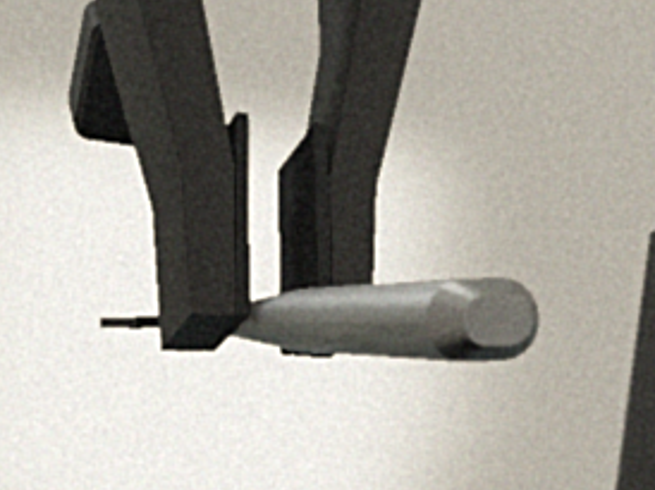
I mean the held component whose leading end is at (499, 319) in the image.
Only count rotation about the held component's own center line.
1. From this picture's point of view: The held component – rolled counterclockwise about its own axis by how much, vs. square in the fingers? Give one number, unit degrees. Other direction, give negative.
+5
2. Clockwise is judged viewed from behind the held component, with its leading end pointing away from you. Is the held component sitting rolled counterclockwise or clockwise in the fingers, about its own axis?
clockwise
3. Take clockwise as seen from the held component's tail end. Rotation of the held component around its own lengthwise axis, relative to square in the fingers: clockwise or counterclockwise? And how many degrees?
clockwise, 5 degrees
